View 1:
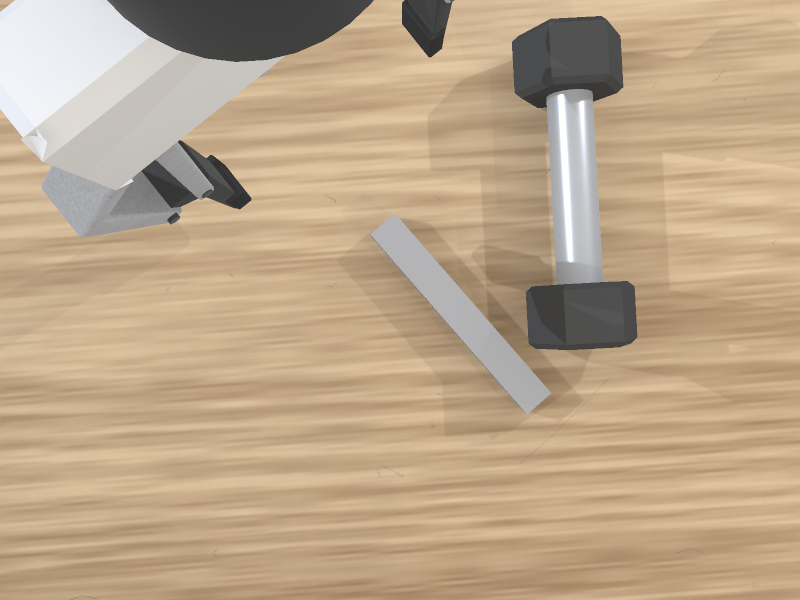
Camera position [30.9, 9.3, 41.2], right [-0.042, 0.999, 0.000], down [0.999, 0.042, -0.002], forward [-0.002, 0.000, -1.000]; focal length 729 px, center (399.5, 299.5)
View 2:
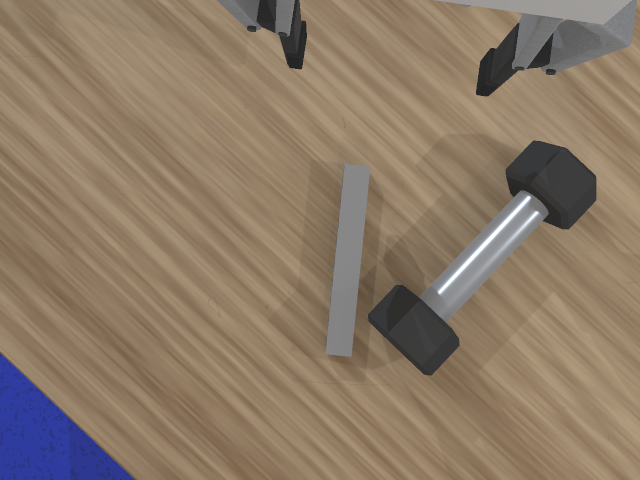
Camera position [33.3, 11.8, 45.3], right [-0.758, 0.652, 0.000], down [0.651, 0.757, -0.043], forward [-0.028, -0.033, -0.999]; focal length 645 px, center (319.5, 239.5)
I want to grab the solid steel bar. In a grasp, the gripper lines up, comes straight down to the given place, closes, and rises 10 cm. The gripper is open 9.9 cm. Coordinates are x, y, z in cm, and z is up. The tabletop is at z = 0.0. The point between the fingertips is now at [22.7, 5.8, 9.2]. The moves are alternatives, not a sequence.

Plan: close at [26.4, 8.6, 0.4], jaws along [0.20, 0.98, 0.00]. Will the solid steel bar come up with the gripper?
No.

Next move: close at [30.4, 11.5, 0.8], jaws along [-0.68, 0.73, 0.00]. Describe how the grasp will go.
It's held firmly, and lifts cleanly.

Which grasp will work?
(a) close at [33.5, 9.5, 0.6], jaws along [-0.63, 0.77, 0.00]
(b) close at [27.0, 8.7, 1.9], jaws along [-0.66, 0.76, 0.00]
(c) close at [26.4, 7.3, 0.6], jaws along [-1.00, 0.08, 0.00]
(a)

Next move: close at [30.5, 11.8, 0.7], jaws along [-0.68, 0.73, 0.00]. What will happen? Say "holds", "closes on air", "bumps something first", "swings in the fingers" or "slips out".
holds

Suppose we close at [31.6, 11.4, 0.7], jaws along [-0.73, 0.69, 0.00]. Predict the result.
It's held firmly, and lifts cleanly.

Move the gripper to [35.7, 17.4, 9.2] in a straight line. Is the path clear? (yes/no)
yes
